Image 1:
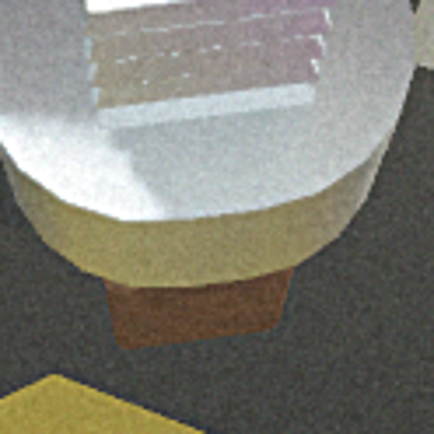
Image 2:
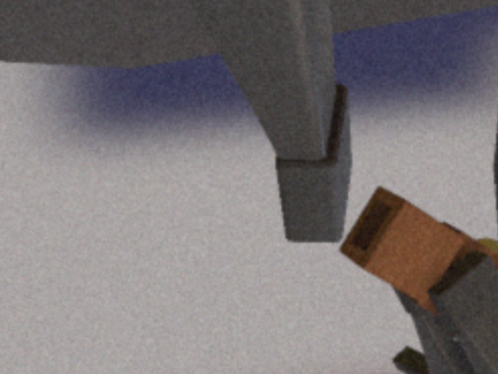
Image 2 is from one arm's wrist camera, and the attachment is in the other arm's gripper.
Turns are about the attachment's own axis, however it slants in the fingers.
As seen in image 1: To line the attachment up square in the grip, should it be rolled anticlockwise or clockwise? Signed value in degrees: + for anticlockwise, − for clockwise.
-9

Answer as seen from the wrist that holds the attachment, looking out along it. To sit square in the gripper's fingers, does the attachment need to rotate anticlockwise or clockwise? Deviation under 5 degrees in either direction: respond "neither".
clockwise

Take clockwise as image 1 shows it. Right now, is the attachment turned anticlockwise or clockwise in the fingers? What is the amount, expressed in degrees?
9 degrees anticlockwise
